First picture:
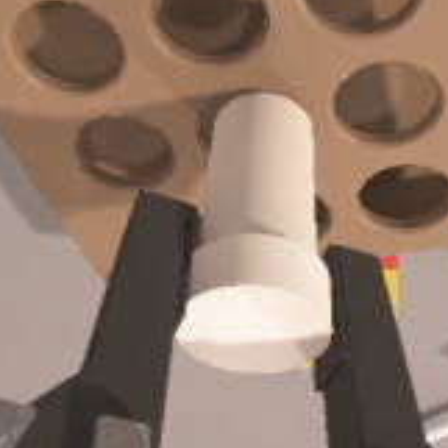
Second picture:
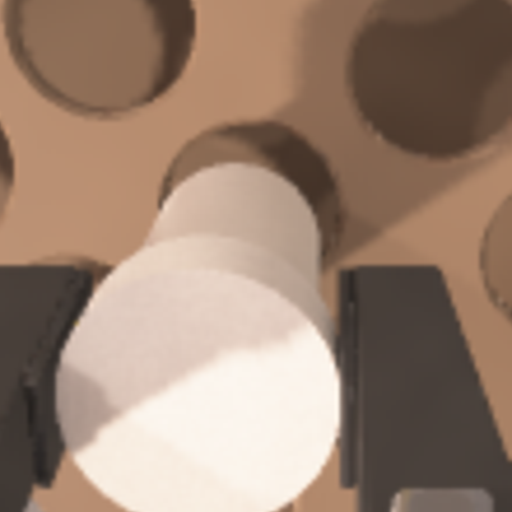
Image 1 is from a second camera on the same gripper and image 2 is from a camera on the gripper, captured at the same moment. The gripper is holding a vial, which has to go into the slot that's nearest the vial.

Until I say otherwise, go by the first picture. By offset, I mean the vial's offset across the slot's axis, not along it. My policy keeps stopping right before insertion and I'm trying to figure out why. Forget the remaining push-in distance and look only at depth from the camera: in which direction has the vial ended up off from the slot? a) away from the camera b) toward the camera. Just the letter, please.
b
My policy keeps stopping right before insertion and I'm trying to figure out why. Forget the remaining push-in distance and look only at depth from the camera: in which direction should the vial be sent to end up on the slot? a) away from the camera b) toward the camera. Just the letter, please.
a
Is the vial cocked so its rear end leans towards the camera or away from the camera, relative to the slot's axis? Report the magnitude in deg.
0 degrees
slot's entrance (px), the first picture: [249, 131]
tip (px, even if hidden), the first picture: [263, 128]
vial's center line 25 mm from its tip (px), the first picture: [258, 213]
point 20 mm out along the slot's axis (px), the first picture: [245, 196]
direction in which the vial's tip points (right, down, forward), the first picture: [0.04, -0.63, 0.77]
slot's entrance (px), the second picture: [252, 211]
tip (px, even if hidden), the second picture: [237, 241]
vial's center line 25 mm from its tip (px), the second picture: [222, 305]
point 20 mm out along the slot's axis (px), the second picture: [242, 256]
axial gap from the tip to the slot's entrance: 2 mm
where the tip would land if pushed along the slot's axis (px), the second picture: [238, 237]
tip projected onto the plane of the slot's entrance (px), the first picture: [263, 123]
